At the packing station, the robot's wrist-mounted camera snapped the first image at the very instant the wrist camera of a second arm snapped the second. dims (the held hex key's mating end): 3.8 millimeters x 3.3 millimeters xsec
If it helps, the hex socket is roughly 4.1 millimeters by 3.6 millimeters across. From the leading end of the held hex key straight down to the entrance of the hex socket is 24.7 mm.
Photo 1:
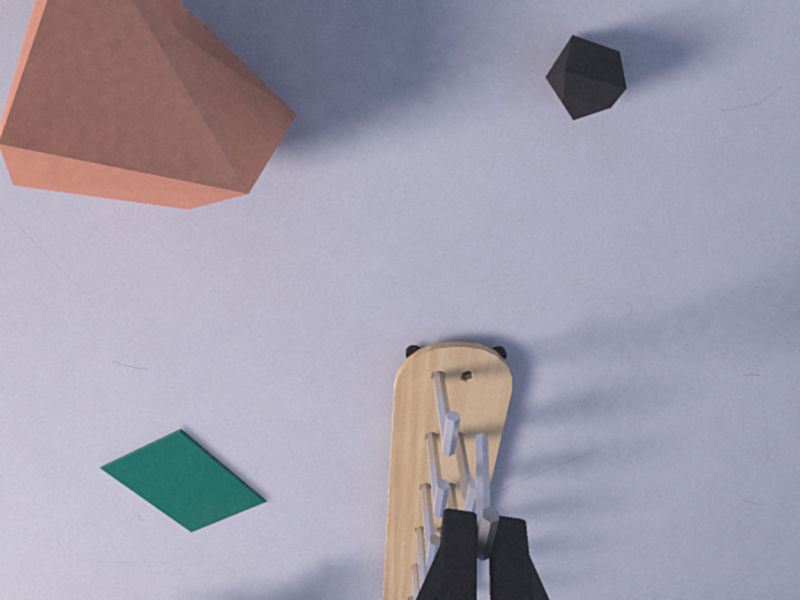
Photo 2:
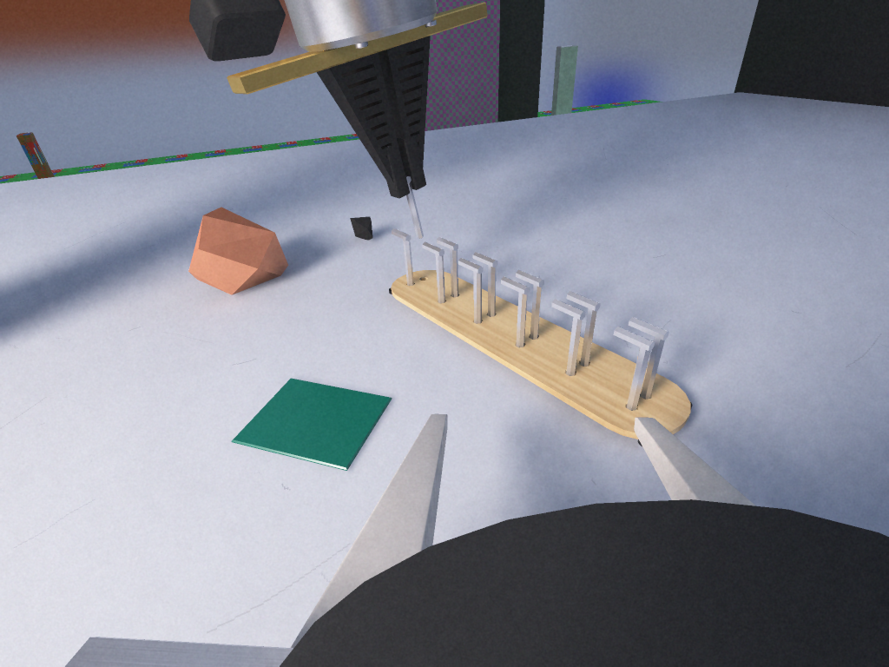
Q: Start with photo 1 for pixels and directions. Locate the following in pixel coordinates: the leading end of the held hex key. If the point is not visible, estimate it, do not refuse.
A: (481, 437)

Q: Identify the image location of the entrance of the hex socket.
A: (467, 376)

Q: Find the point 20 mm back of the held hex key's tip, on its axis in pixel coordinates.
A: (482, 500)

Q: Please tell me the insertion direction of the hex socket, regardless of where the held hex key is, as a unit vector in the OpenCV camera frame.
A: [-0.04, -0.55, 0.83]

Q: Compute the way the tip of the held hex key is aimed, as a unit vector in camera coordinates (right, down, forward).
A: [0.13, -0.51, 0.85]

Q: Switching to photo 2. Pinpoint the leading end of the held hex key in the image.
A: (420, 237)

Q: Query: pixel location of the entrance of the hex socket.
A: (423, 278)

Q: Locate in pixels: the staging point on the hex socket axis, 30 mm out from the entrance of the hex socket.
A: (419, 227)

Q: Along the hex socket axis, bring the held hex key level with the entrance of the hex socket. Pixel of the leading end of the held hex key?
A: (423, 278)

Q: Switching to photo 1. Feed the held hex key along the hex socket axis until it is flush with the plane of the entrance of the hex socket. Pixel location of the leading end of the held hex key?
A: (467, 376)

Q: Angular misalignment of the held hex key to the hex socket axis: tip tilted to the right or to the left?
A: right

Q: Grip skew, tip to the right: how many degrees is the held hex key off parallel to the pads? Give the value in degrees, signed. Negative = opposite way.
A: 0

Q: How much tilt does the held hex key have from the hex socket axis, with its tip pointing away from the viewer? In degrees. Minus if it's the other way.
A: 5

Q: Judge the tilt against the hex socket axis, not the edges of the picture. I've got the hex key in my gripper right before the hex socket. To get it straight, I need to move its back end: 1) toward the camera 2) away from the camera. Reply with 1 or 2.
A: 2

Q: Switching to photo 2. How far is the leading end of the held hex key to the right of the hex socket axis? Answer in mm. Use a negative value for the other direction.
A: 0.0
